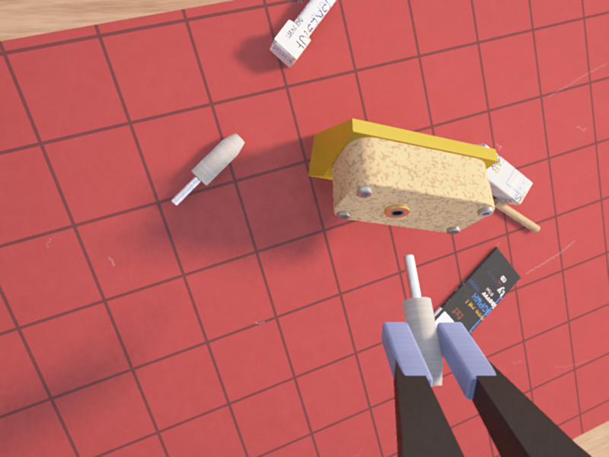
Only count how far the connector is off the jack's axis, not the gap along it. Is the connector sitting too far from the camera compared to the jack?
No
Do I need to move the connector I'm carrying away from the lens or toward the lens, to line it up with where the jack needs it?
I need to move it away from the lens.
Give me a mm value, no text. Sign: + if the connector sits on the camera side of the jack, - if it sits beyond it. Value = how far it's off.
5
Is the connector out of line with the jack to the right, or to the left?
right
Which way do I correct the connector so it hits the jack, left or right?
left
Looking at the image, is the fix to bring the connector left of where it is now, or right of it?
The fix is to bring it left.
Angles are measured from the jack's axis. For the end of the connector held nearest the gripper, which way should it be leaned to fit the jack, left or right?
left
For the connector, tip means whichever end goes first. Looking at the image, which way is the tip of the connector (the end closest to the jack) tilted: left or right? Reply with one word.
left
